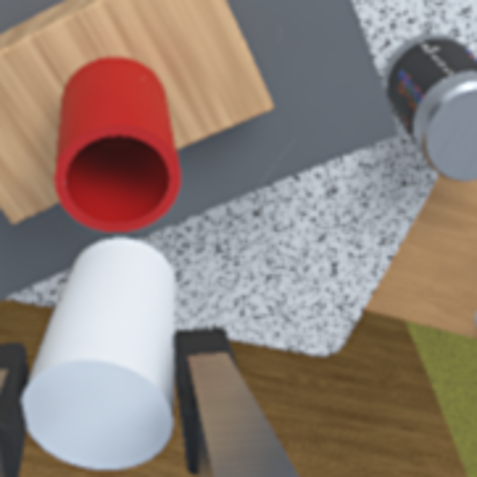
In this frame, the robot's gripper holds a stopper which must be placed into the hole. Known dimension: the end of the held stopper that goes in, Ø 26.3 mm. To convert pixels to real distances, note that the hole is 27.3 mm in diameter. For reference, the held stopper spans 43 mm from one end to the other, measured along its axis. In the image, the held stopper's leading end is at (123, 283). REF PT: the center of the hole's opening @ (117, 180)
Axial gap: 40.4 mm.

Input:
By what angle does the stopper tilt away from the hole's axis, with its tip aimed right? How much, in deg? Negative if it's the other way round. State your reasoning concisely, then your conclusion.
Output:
Tip at (123, 283)
30 mm back along its center line: (105, 370)
If it were straight, that would be at (128, 378)
The difference has a component of 21.9 px left
At about 5.12 px/mm, that's 21.9 / 5.12 = 4.3 mm
Its rear end leans asin(4.3 / 30) = 8° that way, so its tip points right
Answer: +8
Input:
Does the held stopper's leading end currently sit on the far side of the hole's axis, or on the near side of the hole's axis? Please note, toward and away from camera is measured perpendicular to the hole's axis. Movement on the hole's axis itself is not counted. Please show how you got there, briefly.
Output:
Tip at (123, 283), hole at (117, 180)
Gap along the axis ≈ 40.4 mm
Pushed straight in, it lands at (118, 189)
Its miss has a component of 8.9 px to the far side
Scale that way ≈ 3.22 px/mm
Offset = 8.9 / 3.22 = 2.8 mm
Answer: Far side
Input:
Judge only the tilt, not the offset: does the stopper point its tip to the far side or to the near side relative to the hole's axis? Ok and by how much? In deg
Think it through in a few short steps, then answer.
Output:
If it were straight, the stopper would be seen about 38° from end-on
It's seen about 35° from end-on
Its rear end leans 38 - 35 = 3° to the near side, so its tip points to the far side
Answer: 3 degrees to the far side
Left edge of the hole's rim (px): (65, 183)
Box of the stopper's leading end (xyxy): [72, 238, 175, 324]
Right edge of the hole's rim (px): (169, 178)
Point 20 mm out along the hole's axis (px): (119, 222)
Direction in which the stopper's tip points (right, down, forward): [0.11, -0.67, 0.73]
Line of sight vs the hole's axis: 31 degrees
